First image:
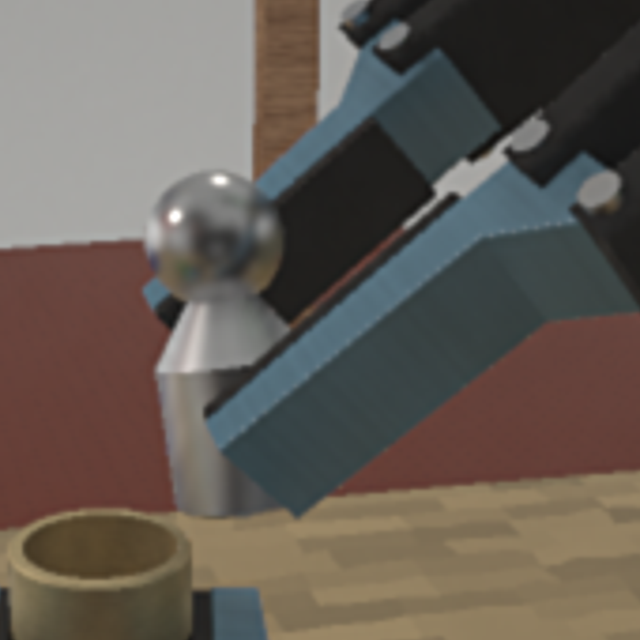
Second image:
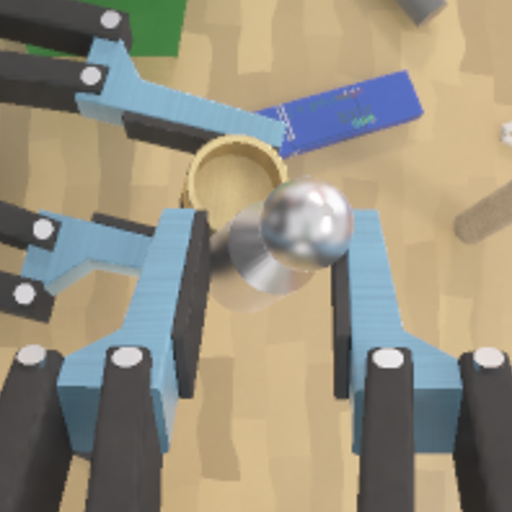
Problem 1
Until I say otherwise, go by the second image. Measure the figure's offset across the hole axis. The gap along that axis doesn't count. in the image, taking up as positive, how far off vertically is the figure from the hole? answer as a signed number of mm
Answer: -19.3 mm
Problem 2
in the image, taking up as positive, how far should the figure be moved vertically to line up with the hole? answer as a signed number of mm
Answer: +19.3 mm
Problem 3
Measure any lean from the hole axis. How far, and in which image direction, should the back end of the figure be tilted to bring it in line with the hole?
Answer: 13° to the left
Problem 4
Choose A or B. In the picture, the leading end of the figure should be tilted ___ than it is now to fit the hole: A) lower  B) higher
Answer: B
